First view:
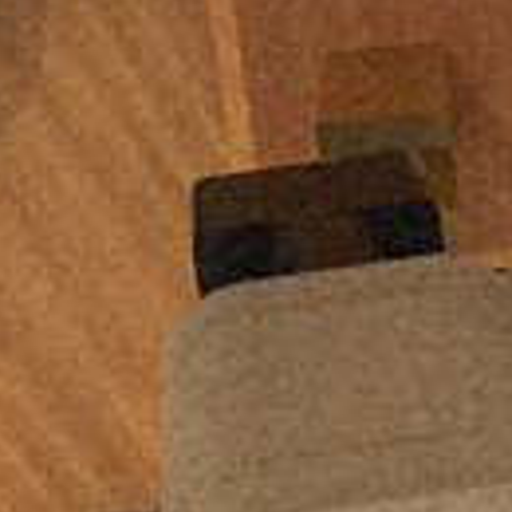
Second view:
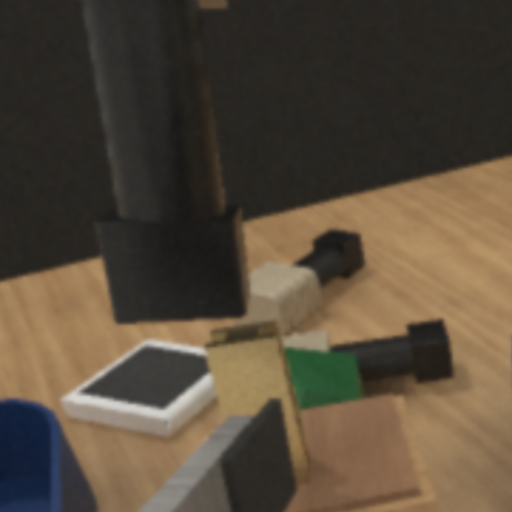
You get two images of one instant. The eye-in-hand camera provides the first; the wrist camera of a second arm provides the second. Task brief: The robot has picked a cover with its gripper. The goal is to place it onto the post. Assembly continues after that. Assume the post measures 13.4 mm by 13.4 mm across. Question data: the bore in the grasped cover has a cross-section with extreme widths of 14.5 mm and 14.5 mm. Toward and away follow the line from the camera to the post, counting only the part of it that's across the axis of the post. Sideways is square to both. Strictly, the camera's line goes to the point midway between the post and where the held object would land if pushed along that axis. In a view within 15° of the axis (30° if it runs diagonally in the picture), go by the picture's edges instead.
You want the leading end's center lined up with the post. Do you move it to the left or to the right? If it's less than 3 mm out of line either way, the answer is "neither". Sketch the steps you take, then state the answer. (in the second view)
Leading end at [188, 306], post at [242, 333]
Gap along the axis ≈ 8.3 mm
Pushed straight on, it lands at [199, 347]
Its miss has a component of 45.4 px to the left
Scale that way ≈ 5.43 px/mm
Offset = 45.4 / 5.43 = 8.4 mm
=> Right

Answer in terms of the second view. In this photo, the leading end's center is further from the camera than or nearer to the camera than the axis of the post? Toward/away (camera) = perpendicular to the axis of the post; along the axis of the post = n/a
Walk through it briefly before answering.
The second view: leading end at [188, 306], post at [242, 333]
The first view: leading end at [317, 270], post at [389, 183]
Let g be the gap along the axis, d the offset away from the second view's camera, and s the offset to the right in the second view
s ≈ -8.4 mm
In the second view it looks 6.8 mm out along the axis: 0.97 g + 0.26 d + 0.01 s = 6.8
In the first view it looks 8.5 mm out along the axis: 0.28 g - 0.93 d - 0.26 s = 8.5
Solving: g = 8.3 mm, d = -4.3 mm
=> Nearer

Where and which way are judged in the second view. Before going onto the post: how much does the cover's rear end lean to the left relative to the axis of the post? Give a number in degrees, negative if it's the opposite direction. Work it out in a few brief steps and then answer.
Leading end at [188, 306]
30 mm back along its center line: [163, 141]
If it were straight, that would be at [142, 142]
The difference has a component of 20.8 px to the right
At about 6.29 px/mm, that's 20.8 / 6.29 = 3.3 mm
Its rear end leans asin(3.3 / 30) = 6° that way, so its leading end points to the left
=> -6

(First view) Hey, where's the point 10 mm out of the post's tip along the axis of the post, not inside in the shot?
[389, 213]

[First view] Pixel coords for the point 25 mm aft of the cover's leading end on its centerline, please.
[337, 363]

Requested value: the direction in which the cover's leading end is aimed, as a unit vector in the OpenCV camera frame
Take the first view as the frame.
[-0.11, -0.42, 0.90]

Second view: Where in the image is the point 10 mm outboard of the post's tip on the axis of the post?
[230, 285]

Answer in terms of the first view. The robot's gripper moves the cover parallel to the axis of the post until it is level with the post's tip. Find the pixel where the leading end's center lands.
[320, 244]

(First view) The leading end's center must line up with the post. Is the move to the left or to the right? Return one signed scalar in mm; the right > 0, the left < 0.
6.4

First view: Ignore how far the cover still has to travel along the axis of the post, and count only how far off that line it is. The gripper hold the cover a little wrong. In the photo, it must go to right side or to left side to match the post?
Right side
